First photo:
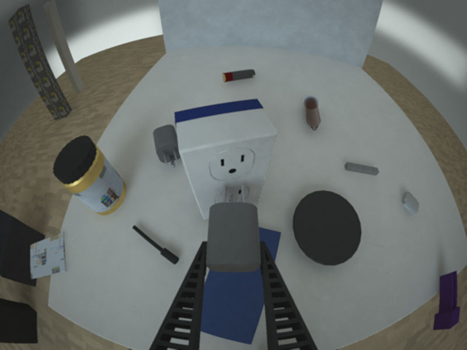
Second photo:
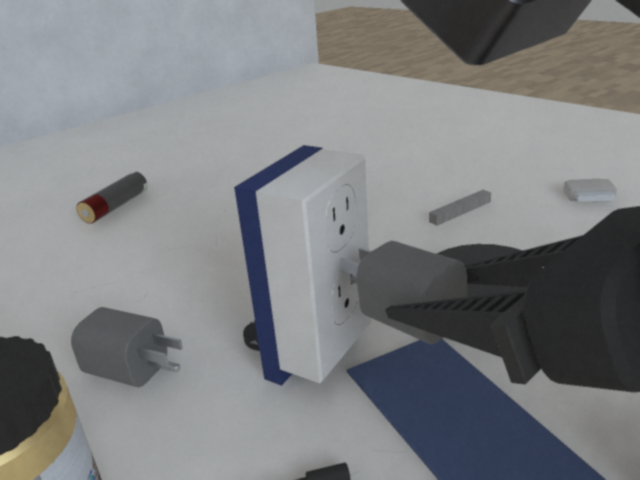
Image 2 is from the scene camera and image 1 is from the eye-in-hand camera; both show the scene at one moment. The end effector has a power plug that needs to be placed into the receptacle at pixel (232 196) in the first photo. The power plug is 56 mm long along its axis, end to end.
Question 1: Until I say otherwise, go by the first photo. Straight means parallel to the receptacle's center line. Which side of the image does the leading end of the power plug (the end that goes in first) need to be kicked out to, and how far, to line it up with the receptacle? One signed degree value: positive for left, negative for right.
15°
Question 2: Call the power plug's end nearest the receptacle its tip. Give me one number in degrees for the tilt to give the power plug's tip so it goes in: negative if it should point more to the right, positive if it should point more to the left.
+15°
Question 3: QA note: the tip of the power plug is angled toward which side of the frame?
Right
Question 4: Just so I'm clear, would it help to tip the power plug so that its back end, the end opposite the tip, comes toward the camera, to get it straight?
No
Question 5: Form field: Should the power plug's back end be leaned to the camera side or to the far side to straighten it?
The back end should be leaned 7° to the far side.
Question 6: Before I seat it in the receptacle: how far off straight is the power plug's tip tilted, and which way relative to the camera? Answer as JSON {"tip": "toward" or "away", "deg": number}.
{"tip": "away", "deg": 7}
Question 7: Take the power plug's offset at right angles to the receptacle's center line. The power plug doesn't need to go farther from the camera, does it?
Yes, it does.
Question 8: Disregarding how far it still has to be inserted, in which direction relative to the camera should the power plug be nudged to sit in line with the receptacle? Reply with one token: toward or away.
away
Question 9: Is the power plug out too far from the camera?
No
